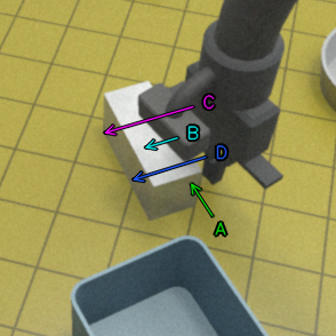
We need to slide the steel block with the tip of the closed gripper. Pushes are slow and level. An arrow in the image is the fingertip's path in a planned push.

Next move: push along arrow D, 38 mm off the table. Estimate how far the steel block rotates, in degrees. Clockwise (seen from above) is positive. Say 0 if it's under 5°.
46
